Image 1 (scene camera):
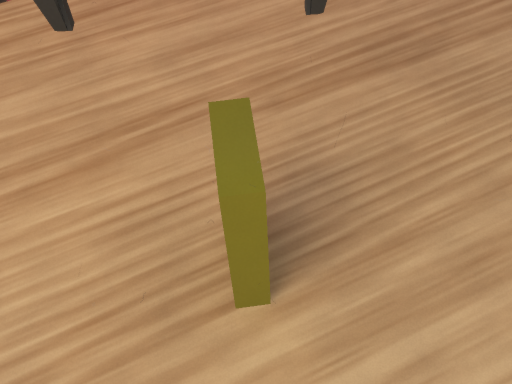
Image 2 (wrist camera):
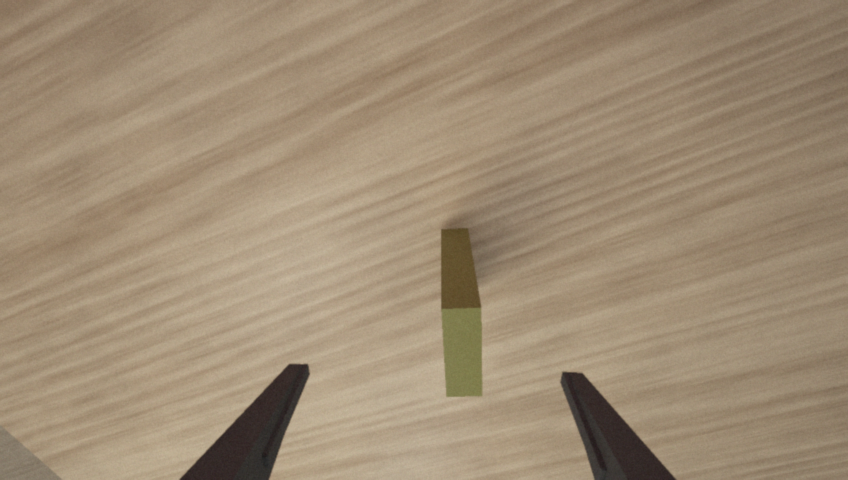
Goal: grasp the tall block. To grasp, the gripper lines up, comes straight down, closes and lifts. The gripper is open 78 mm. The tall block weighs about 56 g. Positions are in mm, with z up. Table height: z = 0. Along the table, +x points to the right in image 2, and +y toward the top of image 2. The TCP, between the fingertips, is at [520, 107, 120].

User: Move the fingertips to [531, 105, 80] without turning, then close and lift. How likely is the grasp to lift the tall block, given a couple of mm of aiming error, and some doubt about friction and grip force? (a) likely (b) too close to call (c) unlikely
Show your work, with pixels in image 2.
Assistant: Open fingertips: [365, 302] and [558, 307]
Their height above the table: 80 mm
Way in: clear.
The fingers overlap it by 3 mm from their tips.
Width at the pads: 15 mm
Once gripped, the pads press on it head-on.
Weight: about 56 g
Center of mass: [458, 300], 23 mm horizontally from the middle of where it's gripped
The pads can hold that.
Answer: a

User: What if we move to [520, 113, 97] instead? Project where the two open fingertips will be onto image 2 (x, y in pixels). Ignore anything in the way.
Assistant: [327, 310] and [544, 316]

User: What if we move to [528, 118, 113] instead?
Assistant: [336, 326] and [585, 332]

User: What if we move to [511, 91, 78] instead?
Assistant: [323, 328] and [506, 333]

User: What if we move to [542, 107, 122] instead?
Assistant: [378, 375] and [636, 383]
